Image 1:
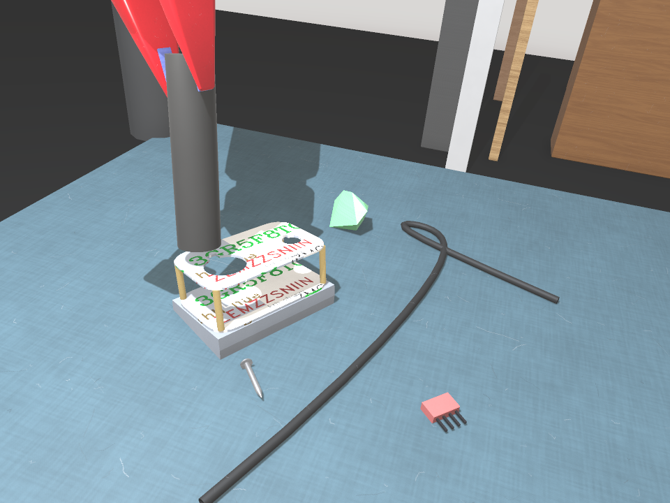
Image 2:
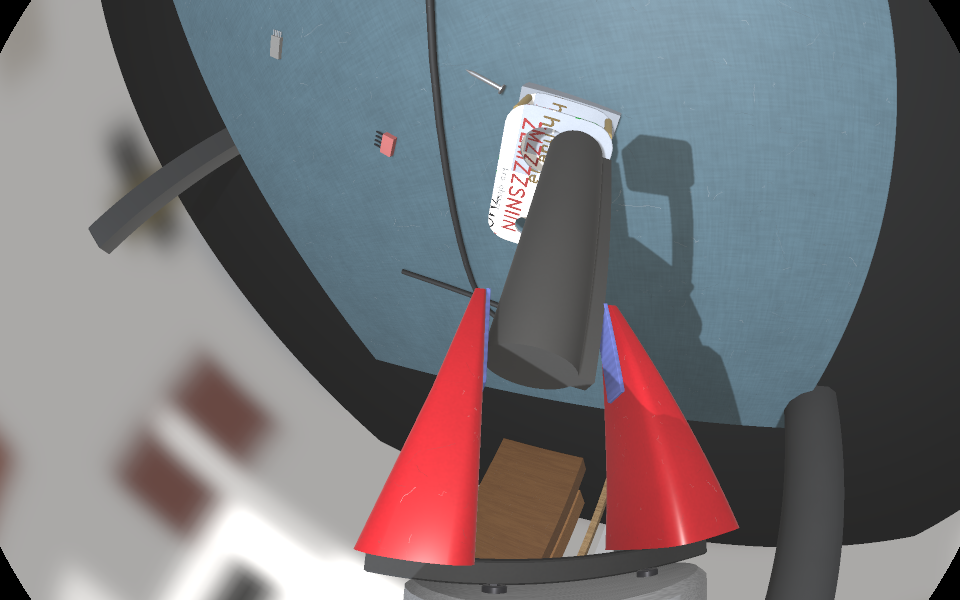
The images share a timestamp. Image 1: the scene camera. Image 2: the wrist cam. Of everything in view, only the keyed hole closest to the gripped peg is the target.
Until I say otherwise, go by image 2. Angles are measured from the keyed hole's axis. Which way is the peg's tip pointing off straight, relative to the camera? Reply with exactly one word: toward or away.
toward
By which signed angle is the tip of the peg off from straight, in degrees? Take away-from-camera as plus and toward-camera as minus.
-6.3°
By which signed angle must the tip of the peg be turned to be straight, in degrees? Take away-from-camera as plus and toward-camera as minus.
+6.3°
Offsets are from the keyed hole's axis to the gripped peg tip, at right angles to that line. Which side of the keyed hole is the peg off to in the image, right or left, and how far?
Right, 16.9 mm
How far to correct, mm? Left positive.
16.9 mm
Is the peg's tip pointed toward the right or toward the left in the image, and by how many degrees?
Toward the left, 3.3°
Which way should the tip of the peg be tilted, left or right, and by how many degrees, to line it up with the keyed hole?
Right, 3.3 degrees
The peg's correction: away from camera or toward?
Away from the camera.
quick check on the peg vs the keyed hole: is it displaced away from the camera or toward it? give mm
toward the camera, 10.4 mm
